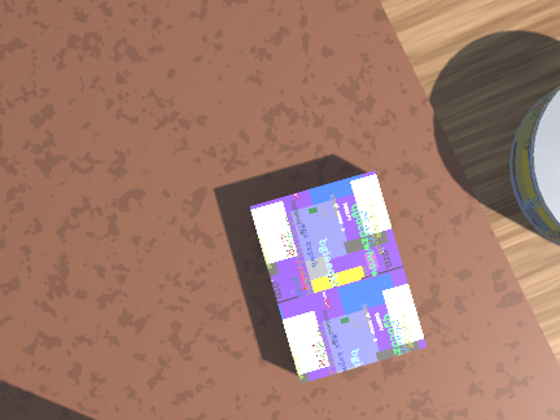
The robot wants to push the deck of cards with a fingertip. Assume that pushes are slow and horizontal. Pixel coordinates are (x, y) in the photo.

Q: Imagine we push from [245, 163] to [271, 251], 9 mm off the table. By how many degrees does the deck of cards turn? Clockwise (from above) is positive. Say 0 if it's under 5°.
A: -18
